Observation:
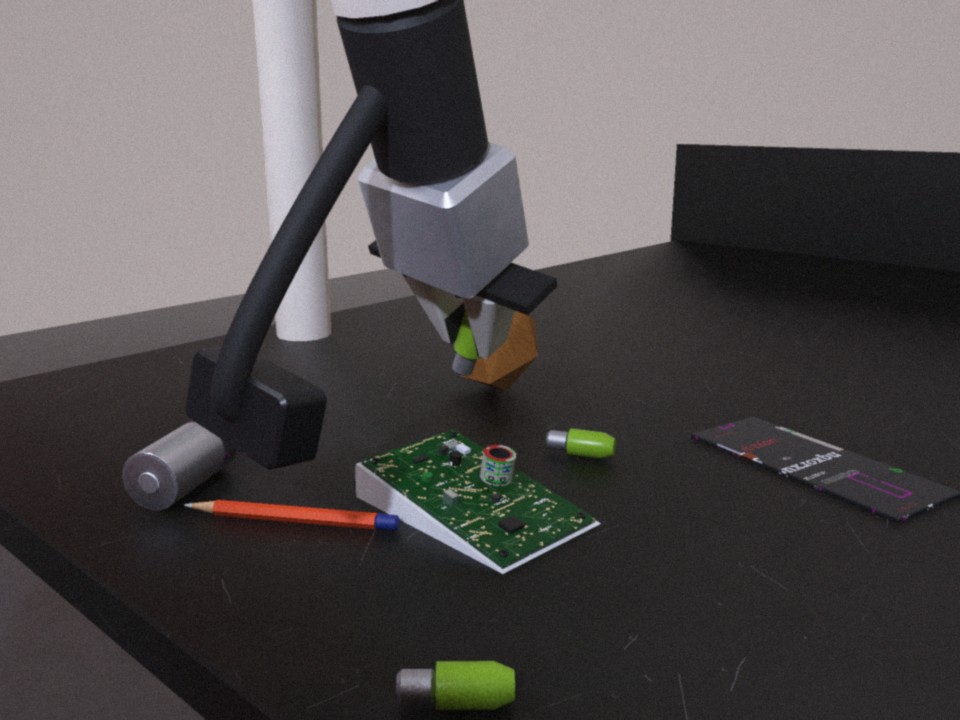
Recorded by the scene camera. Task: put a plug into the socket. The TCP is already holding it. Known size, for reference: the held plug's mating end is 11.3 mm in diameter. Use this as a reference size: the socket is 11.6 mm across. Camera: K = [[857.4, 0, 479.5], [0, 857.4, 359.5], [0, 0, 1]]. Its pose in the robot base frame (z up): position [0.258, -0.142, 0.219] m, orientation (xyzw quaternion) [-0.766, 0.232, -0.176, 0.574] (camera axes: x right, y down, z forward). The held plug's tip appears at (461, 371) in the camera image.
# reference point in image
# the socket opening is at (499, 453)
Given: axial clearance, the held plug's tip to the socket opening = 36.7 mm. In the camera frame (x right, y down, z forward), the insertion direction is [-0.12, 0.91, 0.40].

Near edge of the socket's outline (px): (499, 458)

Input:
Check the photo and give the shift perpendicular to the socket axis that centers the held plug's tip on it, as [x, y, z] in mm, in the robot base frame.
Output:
[10.7, -29.1, -5.4]
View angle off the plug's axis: 58°

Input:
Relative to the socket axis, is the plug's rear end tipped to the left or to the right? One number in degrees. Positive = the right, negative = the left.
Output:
+10

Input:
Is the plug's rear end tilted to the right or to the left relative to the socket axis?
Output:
Right
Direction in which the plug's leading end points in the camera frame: [-0.28, 0.81, 0.51]
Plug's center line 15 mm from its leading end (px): (469, 348)

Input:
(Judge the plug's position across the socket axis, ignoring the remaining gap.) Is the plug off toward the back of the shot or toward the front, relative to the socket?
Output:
Toward the back
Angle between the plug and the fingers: 28°

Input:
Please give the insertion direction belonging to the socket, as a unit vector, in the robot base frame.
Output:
[-0.03, 0.17, -0.98]

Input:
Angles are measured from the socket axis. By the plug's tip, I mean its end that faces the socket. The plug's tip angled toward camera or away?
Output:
away

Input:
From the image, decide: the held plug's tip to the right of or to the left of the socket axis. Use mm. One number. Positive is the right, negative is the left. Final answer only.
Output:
-26.4

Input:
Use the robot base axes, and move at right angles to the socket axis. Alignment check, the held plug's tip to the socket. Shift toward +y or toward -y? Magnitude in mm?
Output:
-y, 29.1 mm
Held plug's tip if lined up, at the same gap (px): (509, 391)
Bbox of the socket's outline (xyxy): [489, 447, 510, 458]
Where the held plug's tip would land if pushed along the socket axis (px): (453, 431)

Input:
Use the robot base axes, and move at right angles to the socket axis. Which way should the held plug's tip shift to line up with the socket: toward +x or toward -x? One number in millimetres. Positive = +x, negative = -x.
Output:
+10.7
